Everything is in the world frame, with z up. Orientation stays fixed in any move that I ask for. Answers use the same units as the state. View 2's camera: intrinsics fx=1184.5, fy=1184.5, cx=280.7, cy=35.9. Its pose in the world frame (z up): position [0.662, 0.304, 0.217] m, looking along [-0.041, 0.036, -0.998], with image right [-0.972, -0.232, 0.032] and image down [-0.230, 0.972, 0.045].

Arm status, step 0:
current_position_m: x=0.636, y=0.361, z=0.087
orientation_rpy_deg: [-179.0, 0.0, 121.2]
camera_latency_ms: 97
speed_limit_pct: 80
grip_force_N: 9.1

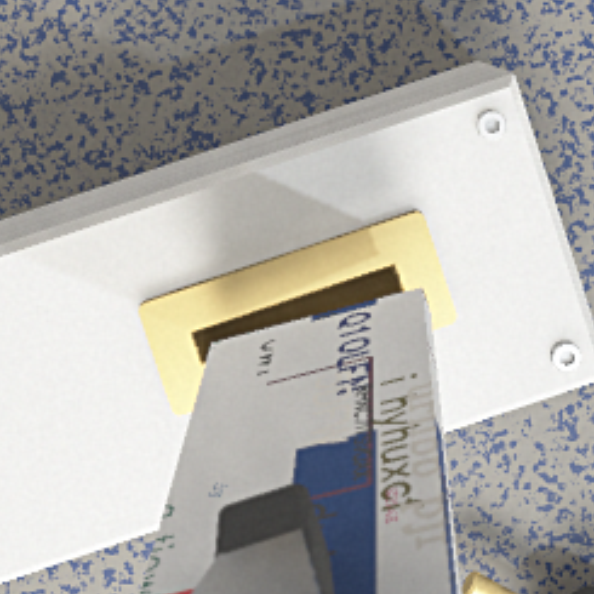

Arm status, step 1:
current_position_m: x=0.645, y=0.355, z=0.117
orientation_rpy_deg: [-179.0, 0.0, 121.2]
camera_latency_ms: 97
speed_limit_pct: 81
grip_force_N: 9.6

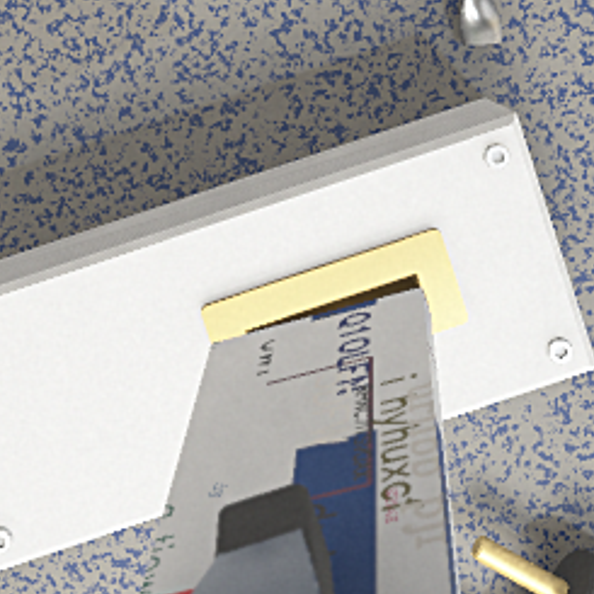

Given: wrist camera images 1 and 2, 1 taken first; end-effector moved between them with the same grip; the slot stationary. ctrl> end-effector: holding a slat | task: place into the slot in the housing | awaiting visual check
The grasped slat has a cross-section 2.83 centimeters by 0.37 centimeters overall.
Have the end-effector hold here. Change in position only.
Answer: x=0.000, y=0.000, z=0.000
